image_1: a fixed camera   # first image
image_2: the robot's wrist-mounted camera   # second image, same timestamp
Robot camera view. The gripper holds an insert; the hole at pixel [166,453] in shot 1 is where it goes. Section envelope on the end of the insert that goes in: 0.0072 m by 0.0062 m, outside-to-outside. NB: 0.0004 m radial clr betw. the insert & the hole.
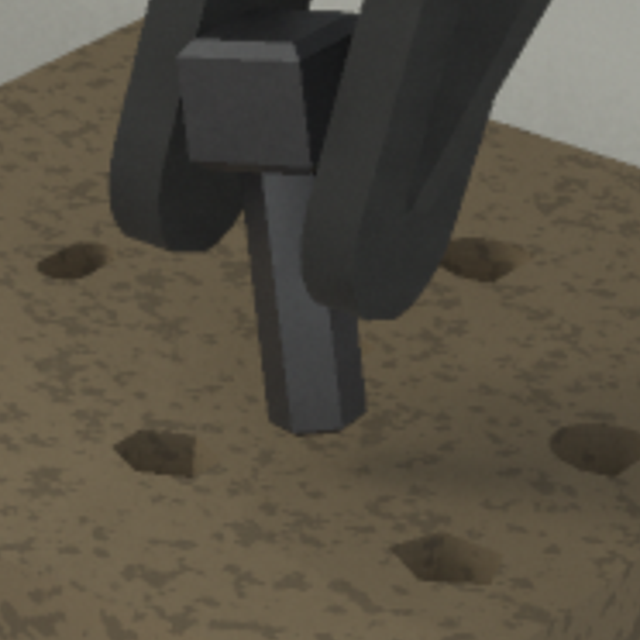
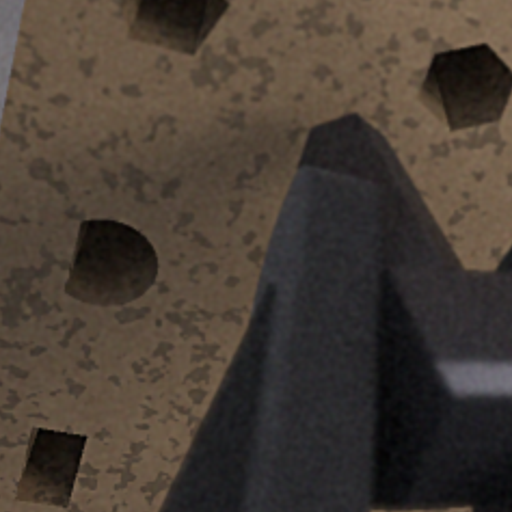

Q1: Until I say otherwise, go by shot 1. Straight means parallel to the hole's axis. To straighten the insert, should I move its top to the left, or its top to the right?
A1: Top to the right
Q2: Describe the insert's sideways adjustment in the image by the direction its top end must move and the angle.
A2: Right, 13.2°
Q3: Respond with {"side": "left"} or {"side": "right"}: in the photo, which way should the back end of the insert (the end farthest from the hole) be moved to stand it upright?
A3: {"side": "right"}
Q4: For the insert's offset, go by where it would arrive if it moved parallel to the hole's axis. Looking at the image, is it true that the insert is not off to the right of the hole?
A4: No
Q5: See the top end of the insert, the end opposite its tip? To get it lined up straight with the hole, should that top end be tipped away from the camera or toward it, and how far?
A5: Toward the camera, 6.0 degrees.
